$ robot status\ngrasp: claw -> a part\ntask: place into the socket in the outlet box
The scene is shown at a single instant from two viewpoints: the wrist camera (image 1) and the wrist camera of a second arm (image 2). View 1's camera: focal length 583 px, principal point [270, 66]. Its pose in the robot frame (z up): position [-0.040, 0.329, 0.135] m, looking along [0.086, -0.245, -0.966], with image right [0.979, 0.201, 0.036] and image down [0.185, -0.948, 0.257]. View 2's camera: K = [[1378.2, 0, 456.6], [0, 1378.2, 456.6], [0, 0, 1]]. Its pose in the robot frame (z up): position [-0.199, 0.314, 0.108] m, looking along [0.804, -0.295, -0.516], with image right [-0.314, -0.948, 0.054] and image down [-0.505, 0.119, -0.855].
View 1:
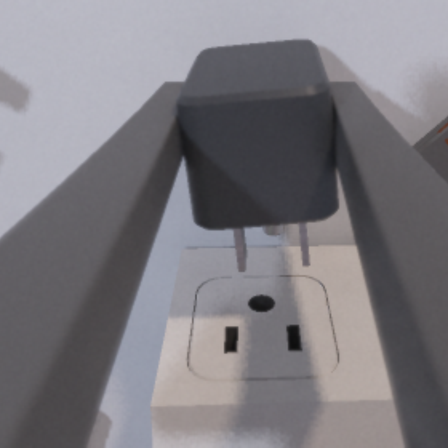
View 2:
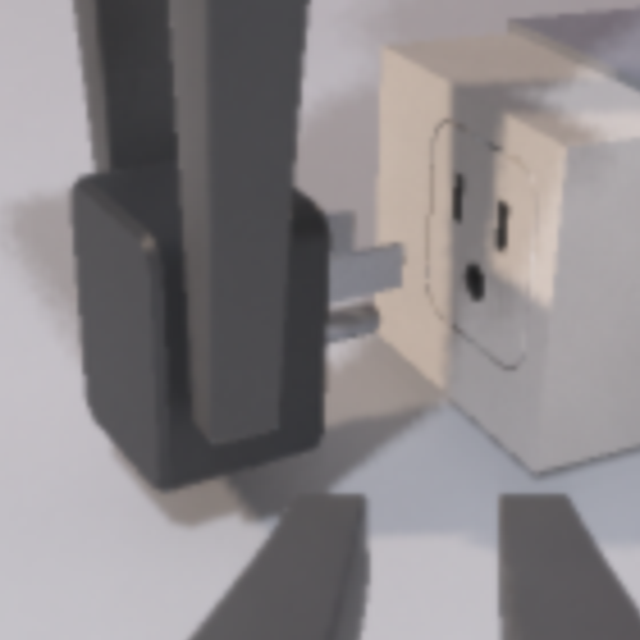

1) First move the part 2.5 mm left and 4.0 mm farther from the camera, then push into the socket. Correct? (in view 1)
Not yet. That move goes the wrong way. Swing the part's tail end 5.6° right, pivoting on its tip. Twist it 2.0° counterclockwise, as seen from its tail end. Shift the part 2.5 mm left and 4.0 mm closer to the camera. Then guide it straight in.
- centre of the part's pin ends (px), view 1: [274, 246]
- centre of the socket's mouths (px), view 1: [262, 321]
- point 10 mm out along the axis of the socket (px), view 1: [261, 280]
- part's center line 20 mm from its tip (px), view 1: [264, 159]
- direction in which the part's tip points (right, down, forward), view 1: [0.10, 0.96, 0.26]
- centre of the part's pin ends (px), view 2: [375, 279]
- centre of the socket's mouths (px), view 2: [477, 245]
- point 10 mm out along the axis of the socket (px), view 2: [417, 255]
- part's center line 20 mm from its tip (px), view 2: [252, 307]
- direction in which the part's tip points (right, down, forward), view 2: [0.81, -0.26, 0.52]
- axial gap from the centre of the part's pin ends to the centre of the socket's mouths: 15.3 mm
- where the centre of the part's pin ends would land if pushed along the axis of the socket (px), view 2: [466, 263]
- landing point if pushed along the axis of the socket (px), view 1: [274, 308]
